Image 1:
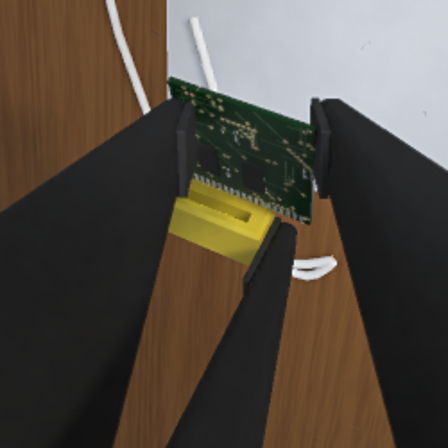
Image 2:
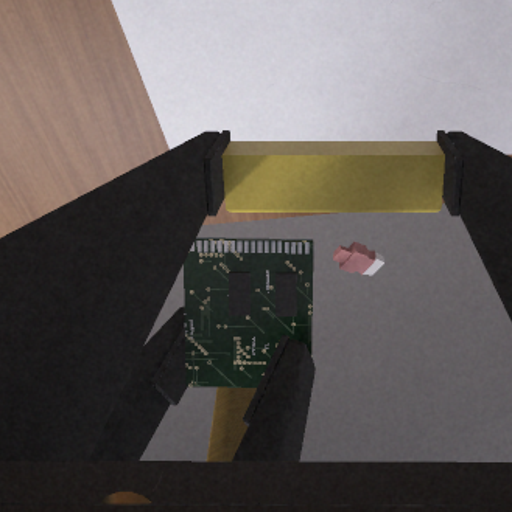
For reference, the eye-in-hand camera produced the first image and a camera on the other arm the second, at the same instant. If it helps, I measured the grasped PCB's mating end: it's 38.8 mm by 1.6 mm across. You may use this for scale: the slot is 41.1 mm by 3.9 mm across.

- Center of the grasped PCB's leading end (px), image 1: (249, 199)
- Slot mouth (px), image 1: (191, 195)
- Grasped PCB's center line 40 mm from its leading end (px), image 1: (241, 122)
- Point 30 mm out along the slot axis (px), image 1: (184, 131)
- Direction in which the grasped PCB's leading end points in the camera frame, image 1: [0.10, 0.61, 0.78]
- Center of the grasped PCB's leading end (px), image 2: (248, 238)
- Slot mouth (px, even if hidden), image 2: (318, 206)
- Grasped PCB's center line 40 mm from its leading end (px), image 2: (248, 362)
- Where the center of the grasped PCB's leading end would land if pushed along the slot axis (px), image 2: (247, 206)
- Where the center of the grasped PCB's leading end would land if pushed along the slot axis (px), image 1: (250, 219)

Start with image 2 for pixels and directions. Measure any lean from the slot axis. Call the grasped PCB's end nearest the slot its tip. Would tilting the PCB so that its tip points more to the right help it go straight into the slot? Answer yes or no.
no

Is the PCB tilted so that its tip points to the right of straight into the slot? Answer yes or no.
yes

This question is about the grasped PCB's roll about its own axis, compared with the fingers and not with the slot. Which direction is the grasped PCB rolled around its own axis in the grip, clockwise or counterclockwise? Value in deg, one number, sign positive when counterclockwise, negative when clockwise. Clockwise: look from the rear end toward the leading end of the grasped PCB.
-25.1

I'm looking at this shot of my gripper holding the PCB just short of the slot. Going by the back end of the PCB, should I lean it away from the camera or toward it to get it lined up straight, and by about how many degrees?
Away from the camera, 9.3°

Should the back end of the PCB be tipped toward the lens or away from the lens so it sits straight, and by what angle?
Away from the lens, 9.3°

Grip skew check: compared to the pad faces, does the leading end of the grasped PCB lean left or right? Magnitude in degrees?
Left, 2.8°

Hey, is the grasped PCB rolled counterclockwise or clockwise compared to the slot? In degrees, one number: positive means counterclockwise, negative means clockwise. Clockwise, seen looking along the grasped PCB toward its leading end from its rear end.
-0.7
